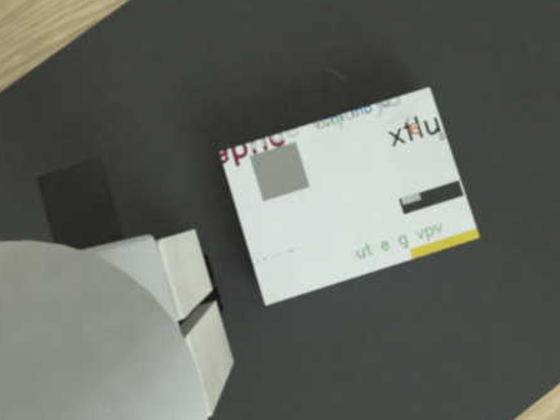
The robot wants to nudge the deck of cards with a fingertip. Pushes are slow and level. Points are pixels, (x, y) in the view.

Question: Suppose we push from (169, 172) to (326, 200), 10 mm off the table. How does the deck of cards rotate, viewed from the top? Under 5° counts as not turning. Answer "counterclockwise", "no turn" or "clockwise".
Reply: no turn
